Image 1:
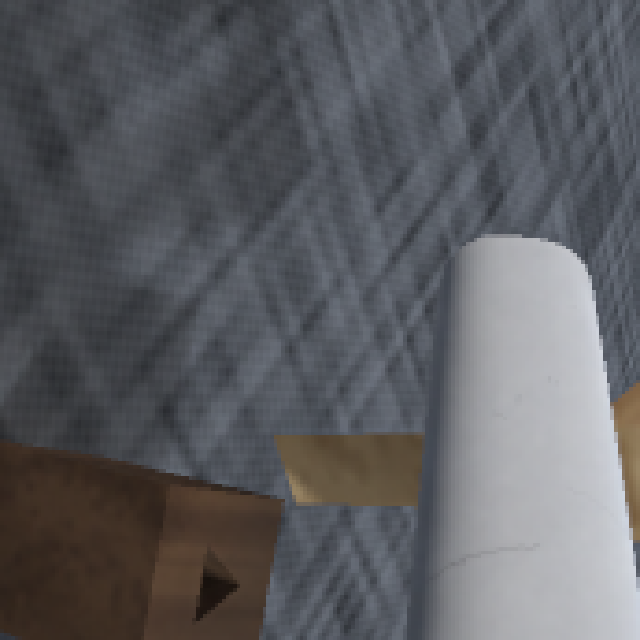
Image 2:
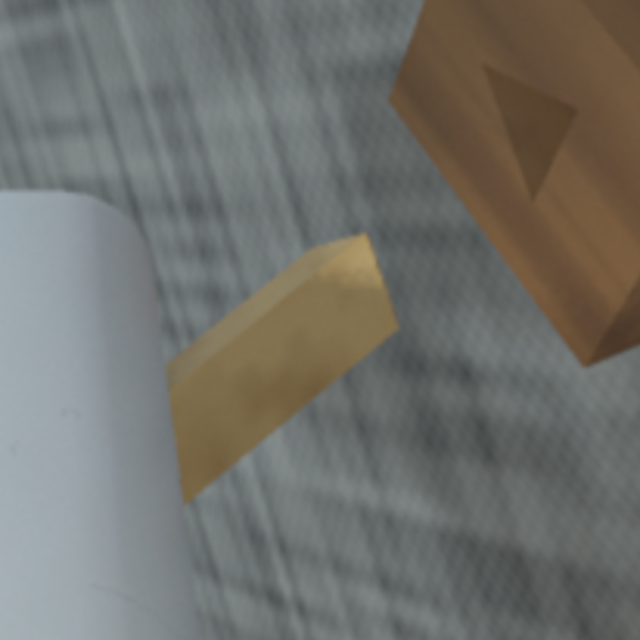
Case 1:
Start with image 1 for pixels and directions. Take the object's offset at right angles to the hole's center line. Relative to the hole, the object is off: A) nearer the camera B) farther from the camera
B

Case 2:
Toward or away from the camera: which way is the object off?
Away from the camera

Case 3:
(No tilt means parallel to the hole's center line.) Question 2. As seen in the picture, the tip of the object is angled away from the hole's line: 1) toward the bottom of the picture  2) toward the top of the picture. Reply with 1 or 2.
1

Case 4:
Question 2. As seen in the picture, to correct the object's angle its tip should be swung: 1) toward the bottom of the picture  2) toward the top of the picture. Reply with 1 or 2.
2

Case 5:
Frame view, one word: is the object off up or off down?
up

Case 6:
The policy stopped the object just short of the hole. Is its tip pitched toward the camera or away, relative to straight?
Its tip is pitched away from the camera.

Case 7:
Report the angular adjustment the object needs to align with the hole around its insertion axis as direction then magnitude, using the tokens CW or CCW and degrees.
CW 30
